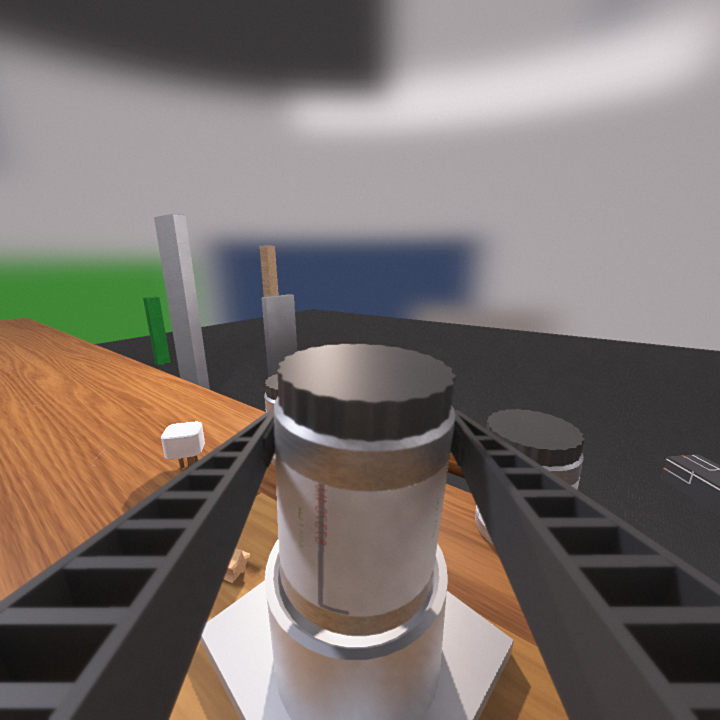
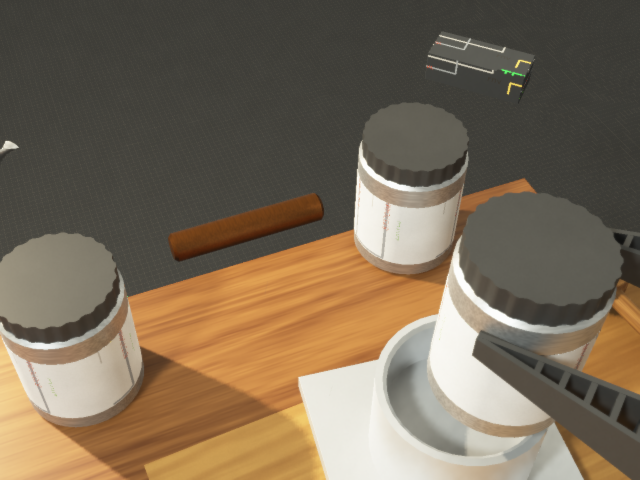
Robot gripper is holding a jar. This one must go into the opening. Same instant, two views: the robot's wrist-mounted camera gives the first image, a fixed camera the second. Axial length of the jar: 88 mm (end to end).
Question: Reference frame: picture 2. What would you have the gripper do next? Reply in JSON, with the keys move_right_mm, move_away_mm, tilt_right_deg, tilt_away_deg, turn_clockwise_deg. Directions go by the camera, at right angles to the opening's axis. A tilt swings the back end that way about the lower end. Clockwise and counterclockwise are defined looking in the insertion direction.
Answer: {"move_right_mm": -13.3, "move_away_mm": 2.1, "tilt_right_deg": -2, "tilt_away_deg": -3, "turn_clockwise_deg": 0}
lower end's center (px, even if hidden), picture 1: (356, 559)
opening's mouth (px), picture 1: (356, 560)
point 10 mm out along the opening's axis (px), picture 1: (355, 543)
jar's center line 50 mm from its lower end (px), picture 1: (361, 458)
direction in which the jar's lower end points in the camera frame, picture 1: [-0.04, 0.95, 0.30]
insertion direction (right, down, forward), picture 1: [0.01, 0.96, 0.28]
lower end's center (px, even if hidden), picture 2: (496, 378)
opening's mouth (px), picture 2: (464, 384)
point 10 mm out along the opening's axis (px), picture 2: (467, 372)
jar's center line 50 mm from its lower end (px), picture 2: (520, 308)
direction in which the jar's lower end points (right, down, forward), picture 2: [-0.06, 0.70, 0.71]
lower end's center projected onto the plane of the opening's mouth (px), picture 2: (491, 396)
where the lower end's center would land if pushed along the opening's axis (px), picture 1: (356, 585)

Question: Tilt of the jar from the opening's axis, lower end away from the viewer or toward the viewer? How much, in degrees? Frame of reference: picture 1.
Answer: away, 1°

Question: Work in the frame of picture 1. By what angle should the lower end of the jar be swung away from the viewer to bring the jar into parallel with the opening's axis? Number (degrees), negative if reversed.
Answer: -1

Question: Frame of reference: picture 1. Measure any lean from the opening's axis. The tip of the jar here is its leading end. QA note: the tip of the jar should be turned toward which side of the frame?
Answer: Right

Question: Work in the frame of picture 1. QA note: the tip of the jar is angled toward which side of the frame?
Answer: Left
